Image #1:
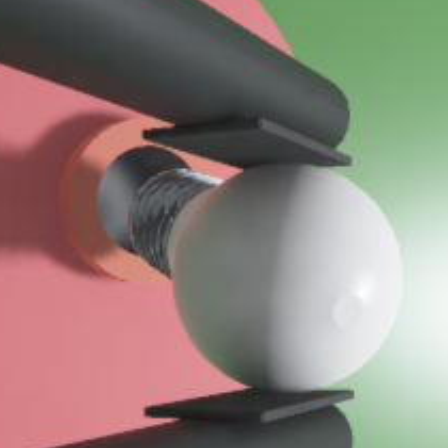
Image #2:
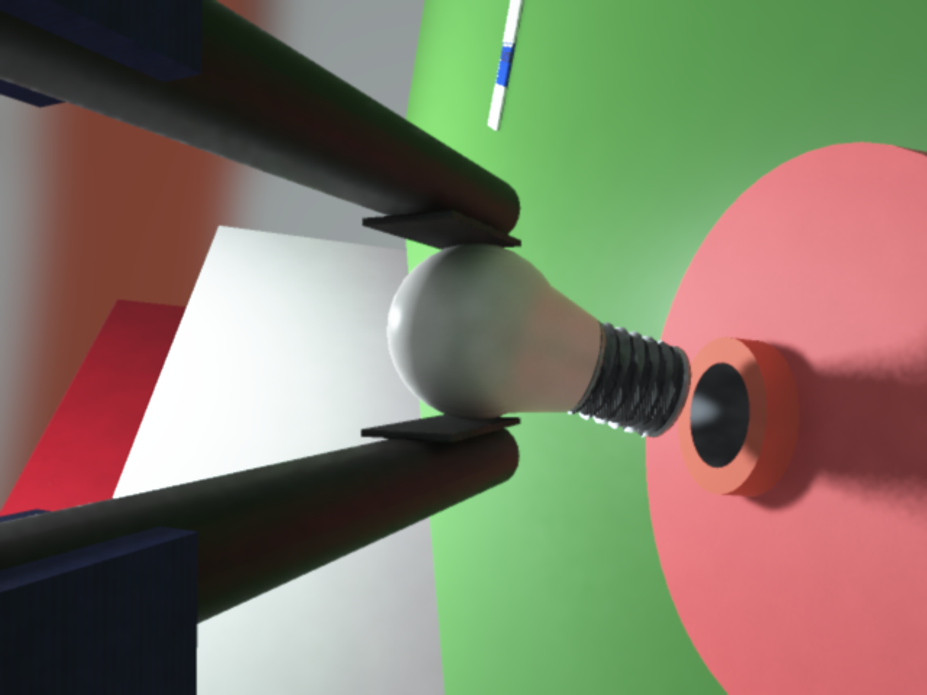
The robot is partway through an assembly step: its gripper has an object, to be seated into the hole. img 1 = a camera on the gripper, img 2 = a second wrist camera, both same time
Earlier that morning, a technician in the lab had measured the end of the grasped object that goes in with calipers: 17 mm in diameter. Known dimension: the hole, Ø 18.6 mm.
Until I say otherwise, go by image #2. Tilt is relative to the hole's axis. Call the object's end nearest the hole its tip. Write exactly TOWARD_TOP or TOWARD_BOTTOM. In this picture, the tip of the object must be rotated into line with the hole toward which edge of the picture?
TOWARD_TOP
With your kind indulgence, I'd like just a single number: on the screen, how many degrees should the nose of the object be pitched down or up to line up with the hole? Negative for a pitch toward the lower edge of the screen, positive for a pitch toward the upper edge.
+11°
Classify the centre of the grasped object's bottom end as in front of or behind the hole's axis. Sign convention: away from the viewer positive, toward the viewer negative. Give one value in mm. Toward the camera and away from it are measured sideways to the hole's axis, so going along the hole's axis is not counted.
0
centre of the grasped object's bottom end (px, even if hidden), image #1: (176, 220)
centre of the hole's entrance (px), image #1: (150, 201)
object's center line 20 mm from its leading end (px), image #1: (232, 249)
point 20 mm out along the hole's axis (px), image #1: (201, 200)
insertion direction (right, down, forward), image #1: [-0.49, -0.08, 0.87]
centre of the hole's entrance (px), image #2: (717, 414)
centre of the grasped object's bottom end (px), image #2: (665, 392)
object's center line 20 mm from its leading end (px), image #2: (560, 359)
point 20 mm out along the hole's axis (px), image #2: (611, 404)
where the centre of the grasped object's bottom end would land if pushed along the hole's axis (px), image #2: (718, 398)
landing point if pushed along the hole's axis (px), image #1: (152, 219)
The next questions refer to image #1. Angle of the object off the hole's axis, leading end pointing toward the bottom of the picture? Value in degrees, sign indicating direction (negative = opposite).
-11
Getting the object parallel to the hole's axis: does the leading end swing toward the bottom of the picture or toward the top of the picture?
down
